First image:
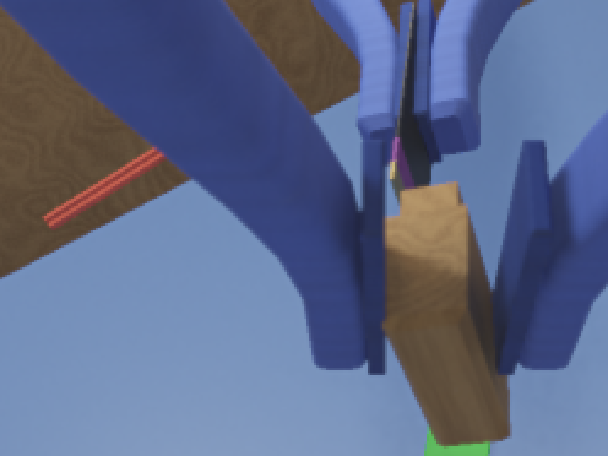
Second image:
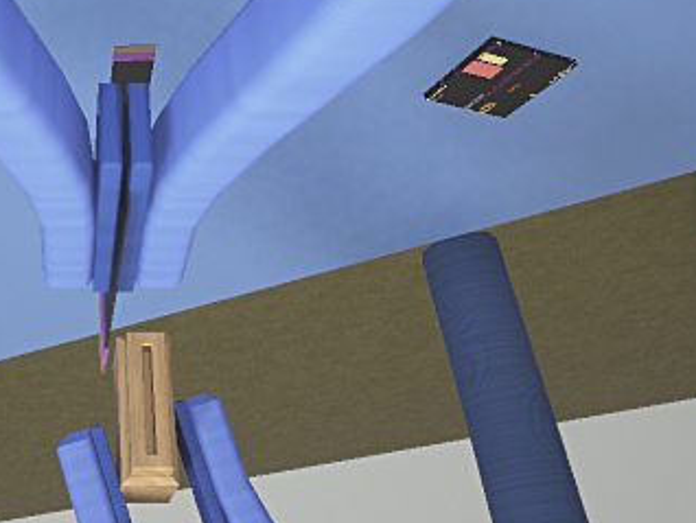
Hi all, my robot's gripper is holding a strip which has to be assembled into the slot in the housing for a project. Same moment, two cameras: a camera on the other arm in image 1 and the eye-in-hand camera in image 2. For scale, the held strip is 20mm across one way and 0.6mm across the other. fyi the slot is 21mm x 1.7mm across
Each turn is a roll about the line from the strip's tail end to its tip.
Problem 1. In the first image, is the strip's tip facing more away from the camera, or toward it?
toward
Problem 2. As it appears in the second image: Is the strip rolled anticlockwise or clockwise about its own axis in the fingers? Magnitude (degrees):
0°
